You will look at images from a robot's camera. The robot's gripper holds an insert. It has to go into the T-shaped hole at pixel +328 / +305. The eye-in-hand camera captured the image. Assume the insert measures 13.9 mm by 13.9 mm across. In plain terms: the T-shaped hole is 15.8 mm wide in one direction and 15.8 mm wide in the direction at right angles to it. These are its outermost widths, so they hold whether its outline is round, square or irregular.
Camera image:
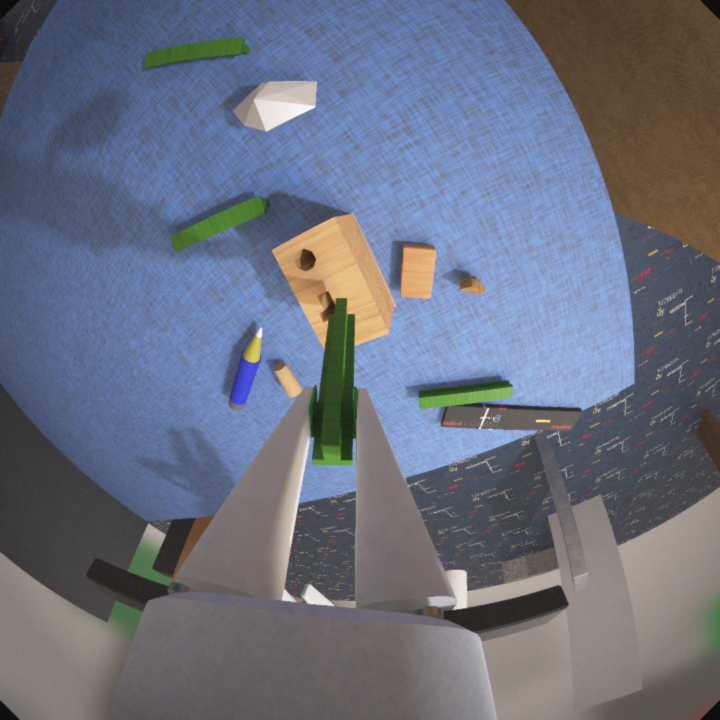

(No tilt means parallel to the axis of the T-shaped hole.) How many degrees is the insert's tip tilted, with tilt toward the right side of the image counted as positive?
-9°
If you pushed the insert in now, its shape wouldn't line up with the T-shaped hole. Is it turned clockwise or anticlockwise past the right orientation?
It's turned clockwise past it.
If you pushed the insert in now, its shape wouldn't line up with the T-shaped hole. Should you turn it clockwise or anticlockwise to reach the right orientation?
Turn it anticlockwise.
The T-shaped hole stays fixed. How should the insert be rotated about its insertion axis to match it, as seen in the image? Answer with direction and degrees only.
counterclockwise 26 degrees
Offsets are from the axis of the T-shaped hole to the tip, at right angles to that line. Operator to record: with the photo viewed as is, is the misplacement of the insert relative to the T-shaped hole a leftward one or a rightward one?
Rightward
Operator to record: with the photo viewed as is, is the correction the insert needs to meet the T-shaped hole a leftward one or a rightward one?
Leftward
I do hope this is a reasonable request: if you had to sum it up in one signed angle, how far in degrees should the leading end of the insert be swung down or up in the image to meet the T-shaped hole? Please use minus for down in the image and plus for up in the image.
-14°
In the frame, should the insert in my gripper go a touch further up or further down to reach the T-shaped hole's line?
down
